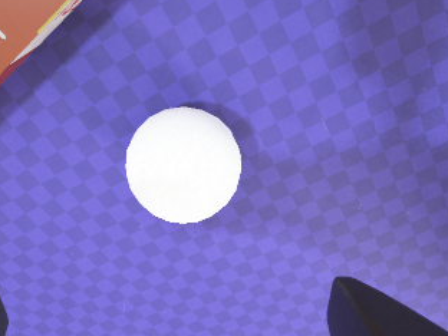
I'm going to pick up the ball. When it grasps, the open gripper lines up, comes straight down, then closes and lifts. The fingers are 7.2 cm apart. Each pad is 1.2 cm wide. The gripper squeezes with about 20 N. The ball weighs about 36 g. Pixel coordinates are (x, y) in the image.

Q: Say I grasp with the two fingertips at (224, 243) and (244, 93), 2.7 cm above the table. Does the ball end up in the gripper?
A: No.
